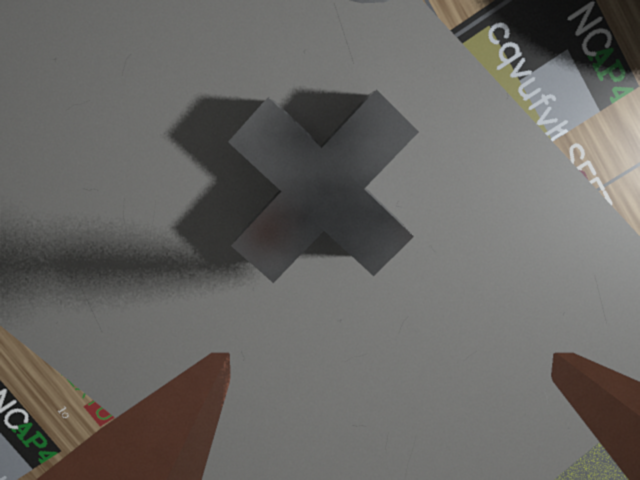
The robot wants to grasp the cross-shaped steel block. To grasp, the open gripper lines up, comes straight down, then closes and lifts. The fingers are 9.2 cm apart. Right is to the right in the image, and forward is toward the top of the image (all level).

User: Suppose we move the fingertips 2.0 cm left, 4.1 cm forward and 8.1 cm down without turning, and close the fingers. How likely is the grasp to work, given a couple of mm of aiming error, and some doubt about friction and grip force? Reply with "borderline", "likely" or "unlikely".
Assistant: likely

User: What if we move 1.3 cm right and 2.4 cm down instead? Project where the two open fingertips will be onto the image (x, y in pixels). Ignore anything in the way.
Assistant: [280, 332] and [558, 332]

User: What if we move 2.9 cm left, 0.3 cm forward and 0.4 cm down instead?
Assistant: [132, 348] and [447, 348]

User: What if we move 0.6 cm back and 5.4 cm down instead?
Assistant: [253, 316] and [489, 316]
